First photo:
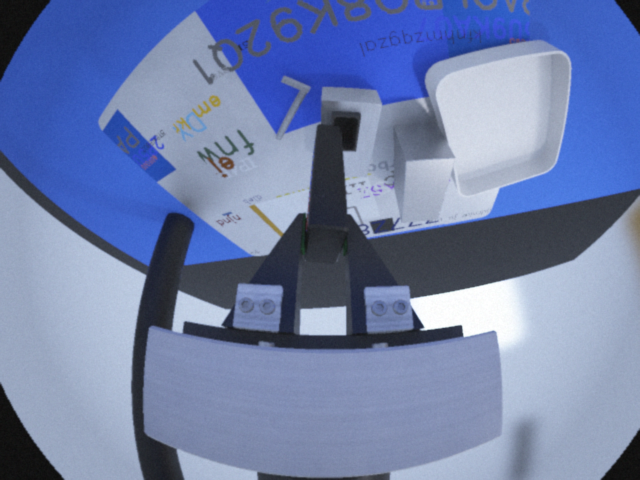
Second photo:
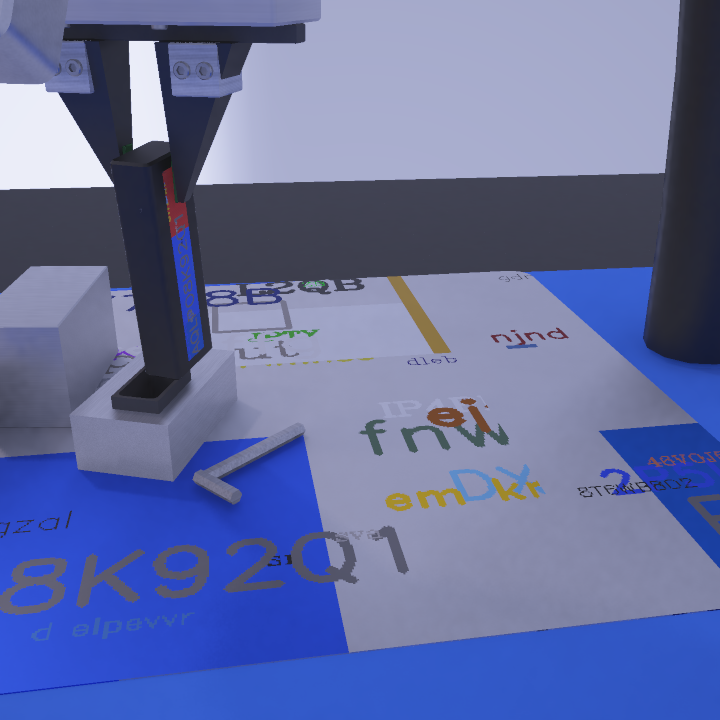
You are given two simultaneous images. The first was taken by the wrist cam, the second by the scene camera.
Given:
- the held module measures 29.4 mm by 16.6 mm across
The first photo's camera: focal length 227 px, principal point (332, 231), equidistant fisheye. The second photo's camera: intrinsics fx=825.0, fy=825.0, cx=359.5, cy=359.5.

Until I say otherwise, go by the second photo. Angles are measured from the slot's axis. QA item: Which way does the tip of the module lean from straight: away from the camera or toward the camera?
The tip leans 5° away from the camera.
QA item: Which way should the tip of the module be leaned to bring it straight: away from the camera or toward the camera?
The tip should be leaned 5° toward the camera.
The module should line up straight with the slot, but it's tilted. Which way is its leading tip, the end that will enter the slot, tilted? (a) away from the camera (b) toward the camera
a
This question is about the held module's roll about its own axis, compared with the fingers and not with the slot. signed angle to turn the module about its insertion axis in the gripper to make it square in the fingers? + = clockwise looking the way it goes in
-7°
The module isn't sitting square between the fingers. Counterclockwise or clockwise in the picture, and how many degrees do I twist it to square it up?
Counterclockwise, 7°
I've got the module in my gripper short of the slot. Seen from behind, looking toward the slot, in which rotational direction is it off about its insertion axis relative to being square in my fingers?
Clockwise
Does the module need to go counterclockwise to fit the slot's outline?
Yes
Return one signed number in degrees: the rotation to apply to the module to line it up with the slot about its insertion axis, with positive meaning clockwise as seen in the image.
-7
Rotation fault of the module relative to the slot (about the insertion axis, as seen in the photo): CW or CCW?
CW
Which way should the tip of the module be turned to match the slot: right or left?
Left
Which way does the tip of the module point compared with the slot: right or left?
Right
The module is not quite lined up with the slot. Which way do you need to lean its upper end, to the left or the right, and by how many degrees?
To the right, 3°
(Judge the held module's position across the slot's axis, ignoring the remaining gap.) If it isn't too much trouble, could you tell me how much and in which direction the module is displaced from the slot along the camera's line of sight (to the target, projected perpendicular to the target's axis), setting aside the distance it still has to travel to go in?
5.5 mm toward the camera
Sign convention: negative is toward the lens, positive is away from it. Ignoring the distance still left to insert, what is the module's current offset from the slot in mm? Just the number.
-5.5
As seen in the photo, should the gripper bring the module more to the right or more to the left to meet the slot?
It should bring it more to the left.
